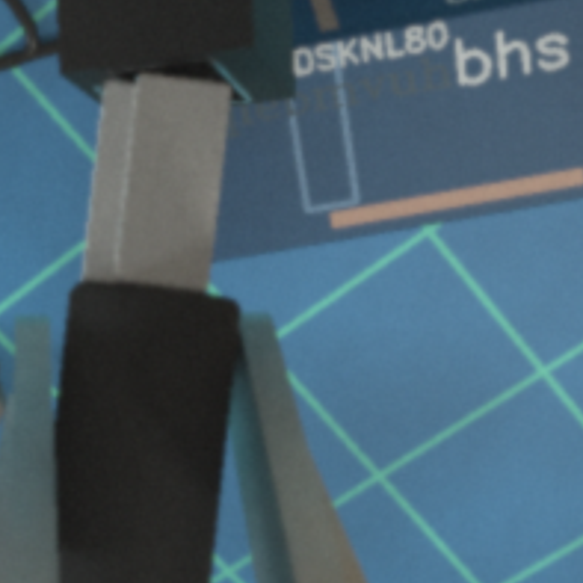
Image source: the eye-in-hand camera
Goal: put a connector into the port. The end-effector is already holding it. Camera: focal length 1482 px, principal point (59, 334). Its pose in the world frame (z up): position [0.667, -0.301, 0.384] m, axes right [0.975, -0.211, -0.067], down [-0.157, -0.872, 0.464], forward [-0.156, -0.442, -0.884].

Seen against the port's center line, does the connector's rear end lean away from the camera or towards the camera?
away
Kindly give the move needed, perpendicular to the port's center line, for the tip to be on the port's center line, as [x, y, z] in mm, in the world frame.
[0.2, -1.2, -1.7]
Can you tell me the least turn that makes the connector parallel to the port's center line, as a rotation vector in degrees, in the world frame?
[-2, 5, 8]
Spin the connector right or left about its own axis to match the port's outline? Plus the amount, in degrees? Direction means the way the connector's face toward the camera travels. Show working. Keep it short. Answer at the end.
Across its tip, its midline runs from (119, 87) to (236, 101)
Matched to the port, that would run from (121, 92) to (234, 96)
So it's rolled about 21° right
=> 21° left
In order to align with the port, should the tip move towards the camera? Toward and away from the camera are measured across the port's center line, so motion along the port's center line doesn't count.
no
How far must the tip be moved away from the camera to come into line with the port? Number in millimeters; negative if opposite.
2.0
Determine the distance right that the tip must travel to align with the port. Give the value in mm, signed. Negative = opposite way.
0.4
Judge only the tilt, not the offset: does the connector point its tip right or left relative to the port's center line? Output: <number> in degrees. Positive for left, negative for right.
-9
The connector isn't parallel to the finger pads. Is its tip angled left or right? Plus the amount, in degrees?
7° right
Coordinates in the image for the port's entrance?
(182, 86)
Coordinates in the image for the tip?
(177, 94)
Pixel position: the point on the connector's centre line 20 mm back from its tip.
(147, 360)
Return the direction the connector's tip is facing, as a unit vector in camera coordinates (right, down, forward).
[0.12, -0.99, 0.04]
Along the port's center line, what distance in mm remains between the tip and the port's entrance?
1.1 mm
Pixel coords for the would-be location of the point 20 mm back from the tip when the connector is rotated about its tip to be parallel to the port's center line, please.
(190, 360)
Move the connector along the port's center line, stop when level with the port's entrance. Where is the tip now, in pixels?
(176, 79)
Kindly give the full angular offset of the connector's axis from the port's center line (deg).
10
